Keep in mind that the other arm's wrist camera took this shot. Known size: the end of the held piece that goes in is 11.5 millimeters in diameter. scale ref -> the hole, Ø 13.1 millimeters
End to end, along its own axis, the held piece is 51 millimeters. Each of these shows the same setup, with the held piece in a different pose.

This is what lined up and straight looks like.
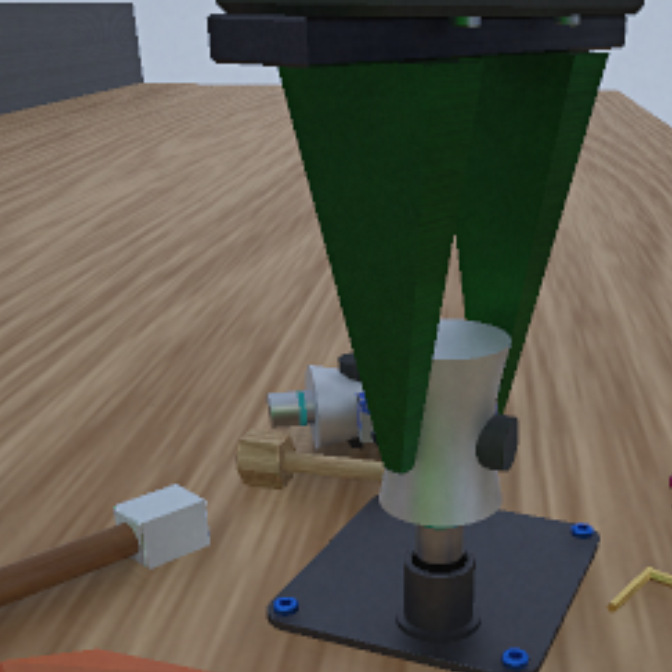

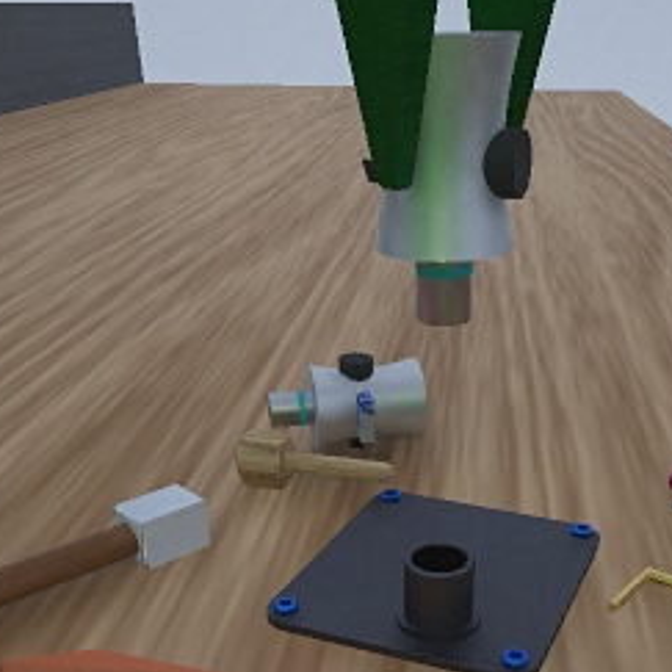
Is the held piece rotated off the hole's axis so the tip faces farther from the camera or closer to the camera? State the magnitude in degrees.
0°

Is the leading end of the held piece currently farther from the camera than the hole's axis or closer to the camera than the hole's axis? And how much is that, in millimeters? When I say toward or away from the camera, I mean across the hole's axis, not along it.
Farther, 4 mm
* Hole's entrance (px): [439, 557]
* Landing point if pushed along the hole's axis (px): [440, 548]
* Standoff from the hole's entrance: 55 mm

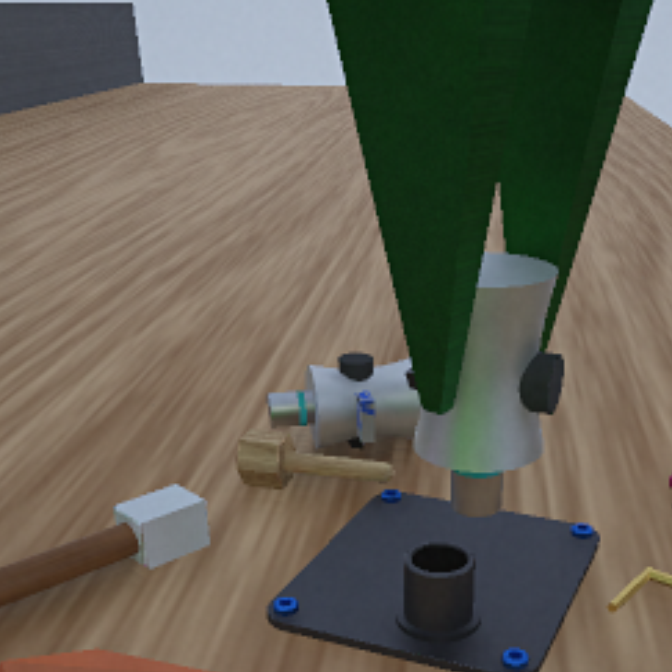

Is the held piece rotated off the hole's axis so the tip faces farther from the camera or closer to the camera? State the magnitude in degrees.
0°

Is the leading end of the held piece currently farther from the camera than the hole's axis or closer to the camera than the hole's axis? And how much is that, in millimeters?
Closer, 5 mm
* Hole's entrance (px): [439, 557]
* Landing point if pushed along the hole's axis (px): [473, 569]
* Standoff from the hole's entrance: 16 mm
